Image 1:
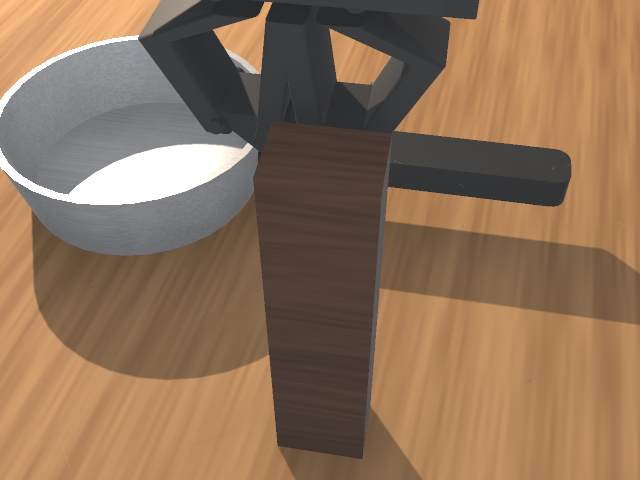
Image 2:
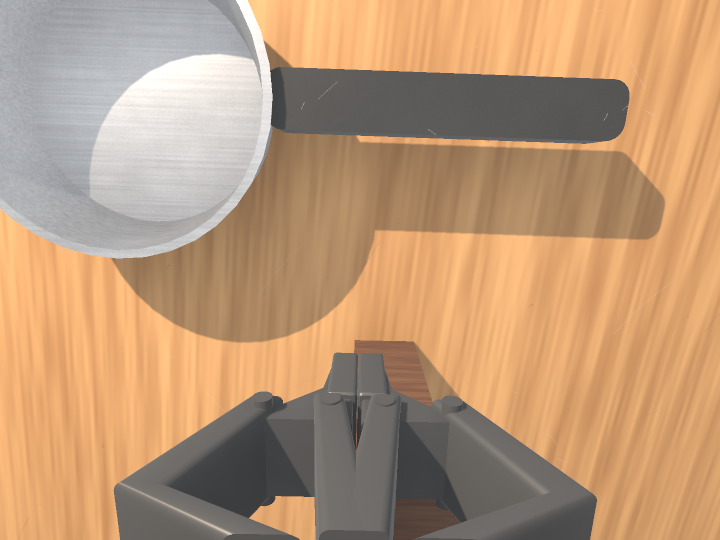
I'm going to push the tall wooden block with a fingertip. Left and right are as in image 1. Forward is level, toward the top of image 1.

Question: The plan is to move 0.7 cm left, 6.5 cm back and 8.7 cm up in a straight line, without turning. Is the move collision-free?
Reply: No
